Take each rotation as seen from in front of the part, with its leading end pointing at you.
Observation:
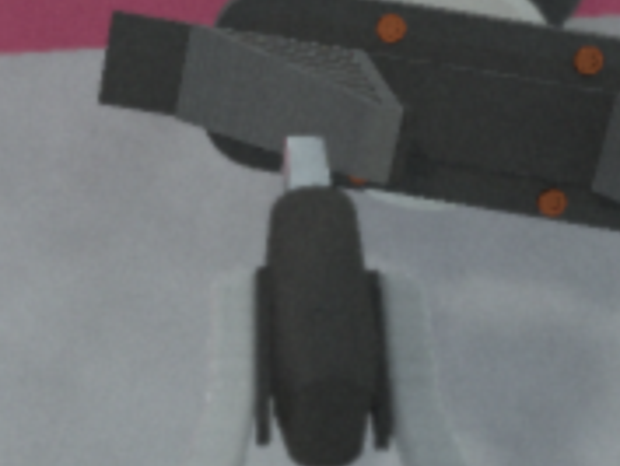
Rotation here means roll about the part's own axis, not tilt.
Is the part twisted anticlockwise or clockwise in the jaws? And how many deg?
2 degrees anticlockwise
